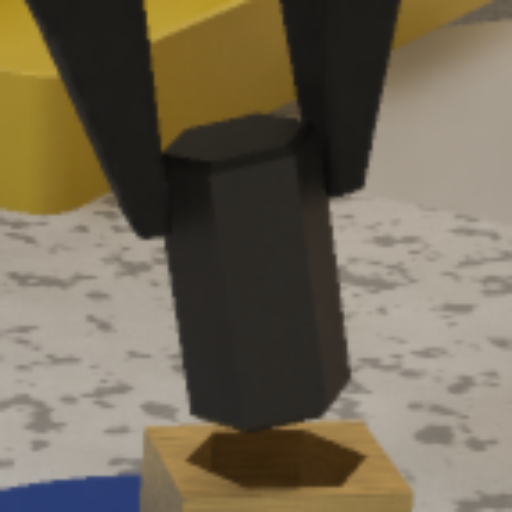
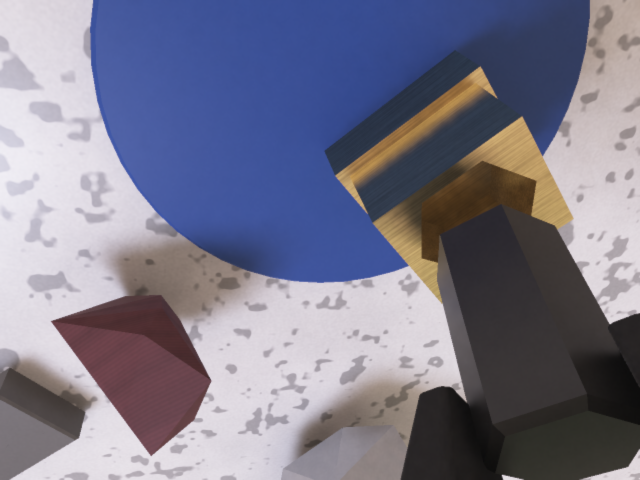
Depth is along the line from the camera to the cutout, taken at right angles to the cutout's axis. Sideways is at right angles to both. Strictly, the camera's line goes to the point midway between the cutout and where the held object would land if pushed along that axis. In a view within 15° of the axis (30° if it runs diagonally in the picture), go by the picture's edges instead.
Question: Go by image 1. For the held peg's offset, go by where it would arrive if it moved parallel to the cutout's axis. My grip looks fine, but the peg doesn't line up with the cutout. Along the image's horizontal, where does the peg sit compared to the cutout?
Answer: To the left of it.
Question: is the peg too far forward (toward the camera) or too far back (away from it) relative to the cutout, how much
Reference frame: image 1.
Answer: too far forward, 1 mm
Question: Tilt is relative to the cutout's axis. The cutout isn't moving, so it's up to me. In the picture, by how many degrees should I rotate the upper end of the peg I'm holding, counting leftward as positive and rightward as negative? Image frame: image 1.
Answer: -12°
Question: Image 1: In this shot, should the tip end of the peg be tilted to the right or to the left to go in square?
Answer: It should be tilted to the left.
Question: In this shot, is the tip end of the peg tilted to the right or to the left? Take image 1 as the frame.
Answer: It's tilted to the right.
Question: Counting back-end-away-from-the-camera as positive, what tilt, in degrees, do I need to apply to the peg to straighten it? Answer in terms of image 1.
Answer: 2 degrees
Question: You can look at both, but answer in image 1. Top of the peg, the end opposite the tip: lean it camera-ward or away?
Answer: Away
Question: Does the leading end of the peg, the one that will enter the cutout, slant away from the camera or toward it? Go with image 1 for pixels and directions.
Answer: away
